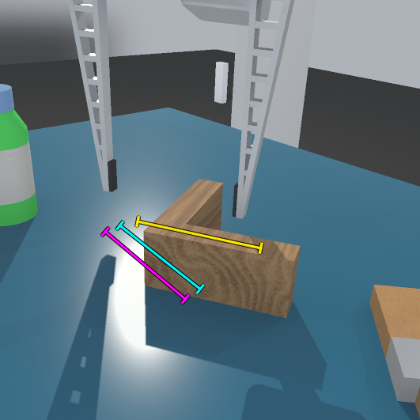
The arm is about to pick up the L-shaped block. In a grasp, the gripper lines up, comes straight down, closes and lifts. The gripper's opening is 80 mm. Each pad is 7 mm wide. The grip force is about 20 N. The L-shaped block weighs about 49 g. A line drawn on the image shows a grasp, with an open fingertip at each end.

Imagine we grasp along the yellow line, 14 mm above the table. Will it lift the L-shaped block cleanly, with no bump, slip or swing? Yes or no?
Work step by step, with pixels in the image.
Open fingertips: (137, 221) and (260, 248)
Way in: clear.
The fingers overlap it by 20 mm from their tips.
Width at the pads: 16 mm
Once gripped, the pads press on it head-on.
Weight: about 49 g
Center of mass: (206, 245), 23 mm horizontally from the middle of where it's gripped
The pads can hold that.
Answer: Yes
